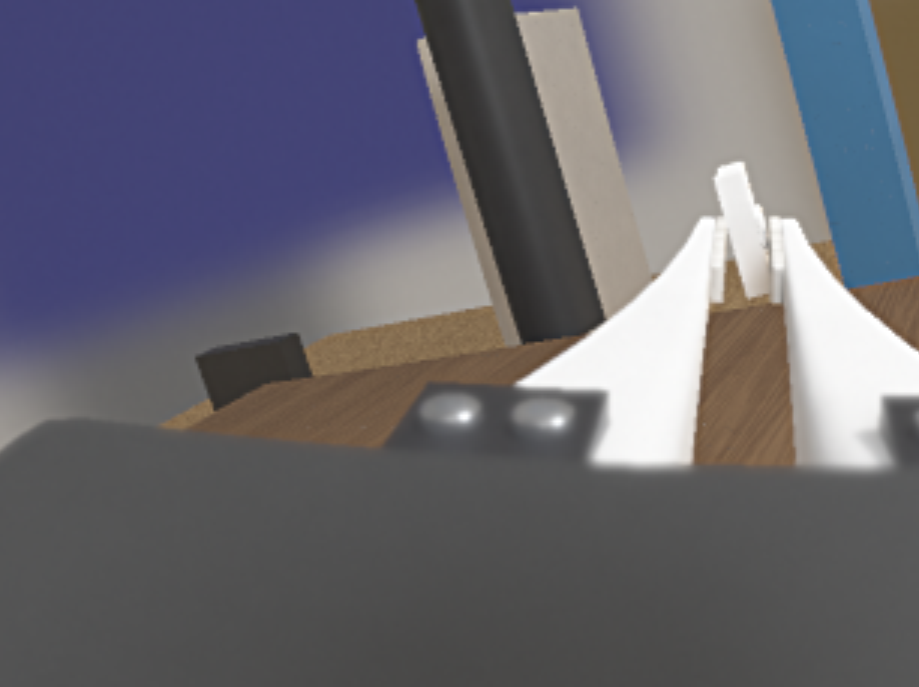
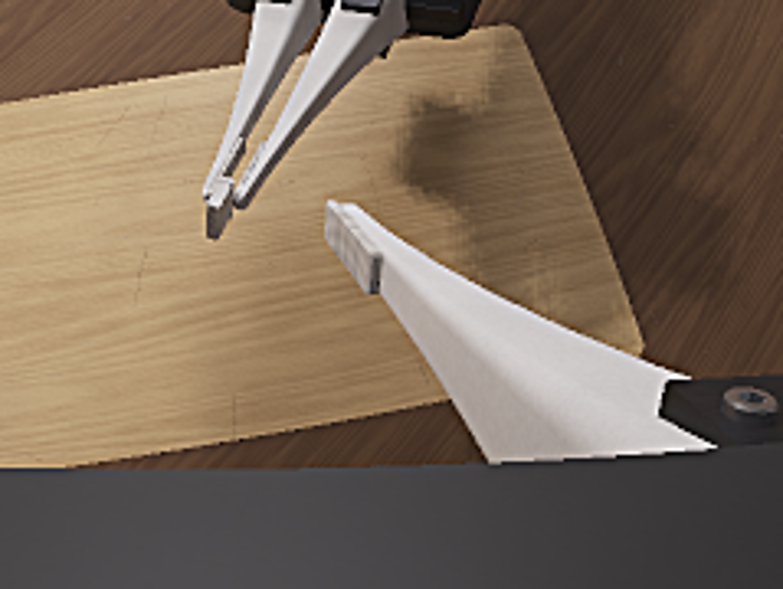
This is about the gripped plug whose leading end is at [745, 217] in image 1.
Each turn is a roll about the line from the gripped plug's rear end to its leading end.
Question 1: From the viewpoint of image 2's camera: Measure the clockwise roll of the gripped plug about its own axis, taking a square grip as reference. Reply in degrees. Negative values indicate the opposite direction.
+16

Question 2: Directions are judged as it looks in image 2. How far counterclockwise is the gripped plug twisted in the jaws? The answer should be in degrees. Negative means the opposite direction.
-16

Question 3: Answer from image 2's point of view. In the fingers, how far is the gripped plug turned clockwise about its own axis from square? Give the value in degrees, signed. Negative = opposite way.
+16

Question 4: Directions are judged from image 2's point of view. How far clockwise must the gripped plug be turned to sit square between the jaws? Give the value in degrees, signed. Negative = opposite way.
-16
